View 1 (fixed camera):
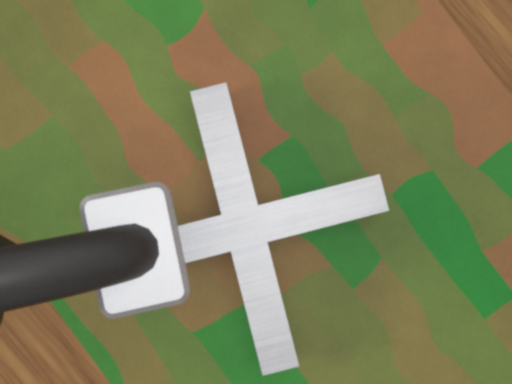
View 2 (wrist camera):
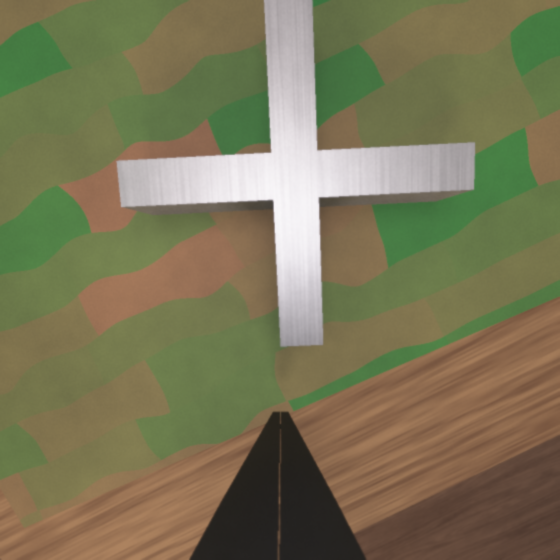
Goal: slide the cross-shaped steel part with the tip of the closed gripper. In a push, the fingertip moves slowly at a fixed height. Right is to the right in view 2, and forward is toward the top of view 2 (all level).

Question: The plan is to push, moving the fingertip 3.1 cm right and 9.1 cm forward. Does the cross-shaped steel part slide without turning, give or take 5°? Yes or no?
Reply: No

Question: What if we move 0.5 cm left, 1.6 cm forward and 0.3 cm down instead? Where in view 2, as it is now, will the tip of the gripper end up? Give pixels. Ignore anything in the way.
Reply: (269, 382)

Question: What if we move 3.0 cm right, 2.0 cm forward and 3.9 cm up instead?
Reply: (372, 430)
